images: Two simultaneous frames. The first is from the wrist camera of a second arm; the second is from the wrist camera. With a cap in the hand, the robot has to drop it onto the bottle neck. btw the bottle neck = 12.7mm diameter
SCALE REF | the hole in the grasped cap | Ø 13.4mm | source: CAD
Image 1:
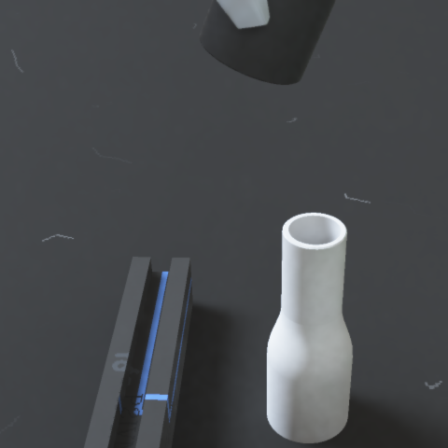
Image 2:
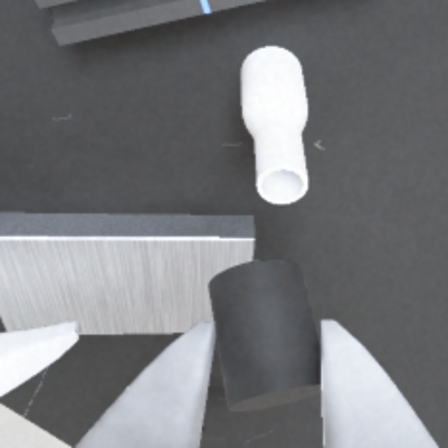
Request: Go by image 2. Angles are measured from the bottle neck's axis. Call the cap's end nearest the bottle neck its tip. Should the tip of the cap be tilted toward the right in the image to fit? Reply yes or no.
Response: yes

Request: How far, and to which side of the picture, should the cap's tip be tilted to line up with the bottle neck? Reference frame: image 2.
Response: 7° to the right

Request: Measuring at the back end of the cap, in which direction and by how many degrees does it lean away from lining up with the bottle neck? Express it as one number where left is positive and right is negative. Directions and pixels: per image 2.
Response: -7°

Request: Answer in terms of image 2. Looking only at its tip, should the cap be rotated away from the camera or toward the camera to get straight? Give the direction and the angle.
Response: Away from the camera, 21°

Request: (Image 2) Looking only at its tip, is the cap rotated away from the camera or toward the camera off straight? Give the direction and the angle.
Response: Toward the camera, 21°

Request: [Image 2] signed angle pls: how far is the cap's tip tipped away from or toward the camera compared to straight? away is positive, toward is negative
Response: -21°

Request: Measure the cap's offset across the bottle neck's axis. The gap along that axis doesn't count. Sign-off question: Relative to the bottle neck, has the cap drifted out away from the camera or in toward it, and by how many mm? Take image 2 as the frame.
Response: In toward the camera, 11 mm

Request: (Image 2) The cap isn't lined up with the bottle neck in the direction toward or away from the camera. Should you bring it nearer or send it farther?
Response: Farther

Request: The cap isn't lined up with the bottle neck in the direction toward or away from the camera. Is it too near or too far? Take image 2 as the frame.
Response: Too near

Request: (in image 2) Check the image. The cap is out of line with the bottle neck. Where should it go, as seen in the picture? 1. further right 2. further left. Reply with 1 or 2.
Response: 1

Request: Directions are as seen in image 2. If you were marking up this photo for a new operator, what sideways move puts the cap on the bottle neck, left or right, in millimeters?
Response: Right, 7 mm

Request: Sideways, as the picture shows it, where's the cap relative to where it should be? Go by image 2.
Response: Too far left
